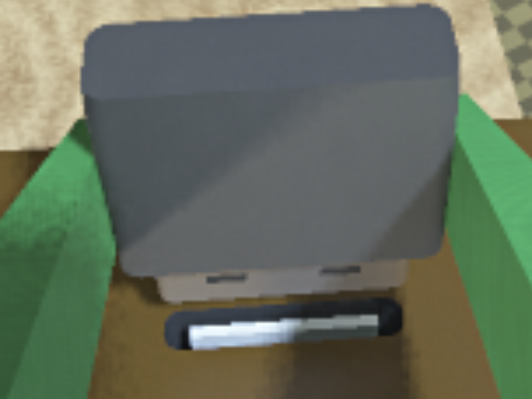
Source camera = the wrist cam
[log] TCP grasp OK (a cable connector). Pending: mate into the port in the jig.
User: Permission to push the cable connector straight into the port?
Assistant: Yes. It's lined up and straight, so guide it straight in.
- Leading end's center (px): (283, 278)
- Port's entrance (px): (284, 323)
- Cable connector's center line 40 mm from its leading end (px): (270, 68)
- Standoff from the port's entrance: 11 mm
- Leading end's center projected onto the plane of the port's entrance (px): (286, 322)
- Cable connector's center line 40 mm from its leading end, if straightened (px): (271, 68)
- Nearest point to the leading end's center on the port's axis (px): (281, 279)
